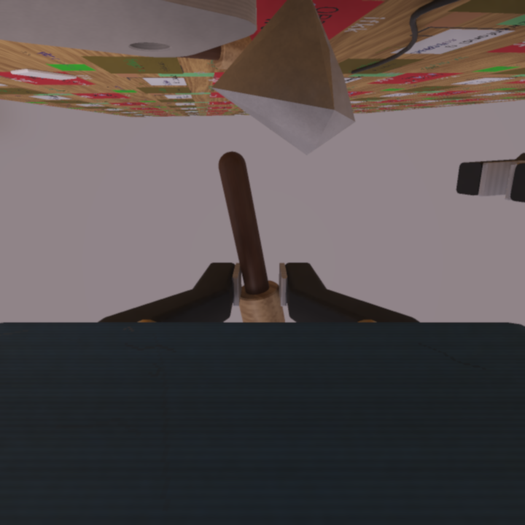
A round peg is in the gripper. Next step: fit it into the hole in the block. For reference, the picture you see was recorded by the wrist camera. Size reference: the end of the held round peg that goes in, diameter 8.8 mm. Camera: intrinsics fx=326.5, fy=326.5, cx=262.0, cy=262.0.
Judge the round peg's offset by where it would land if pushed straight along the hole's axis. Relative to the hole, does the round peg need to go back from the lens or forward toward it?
Forward toward the lens, 14 mm.

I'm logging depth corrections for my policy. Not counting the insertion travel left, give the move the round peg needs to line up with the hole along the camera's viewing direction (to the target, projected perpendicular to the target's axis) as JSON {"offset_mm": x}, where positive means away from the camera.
{"offset_mm": -14}

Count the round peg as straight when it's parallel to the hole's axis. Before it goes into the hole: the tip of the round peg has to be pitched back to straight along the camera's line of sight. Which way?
Toward the lens

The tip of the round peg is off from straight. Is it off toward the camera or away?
away

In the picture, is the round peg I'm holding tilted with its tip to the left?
Yes

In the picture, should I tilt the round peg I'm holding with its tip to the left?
No

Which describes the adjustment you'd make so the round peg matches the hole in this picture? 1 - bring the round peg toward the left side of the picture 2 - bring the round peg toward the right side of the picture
1
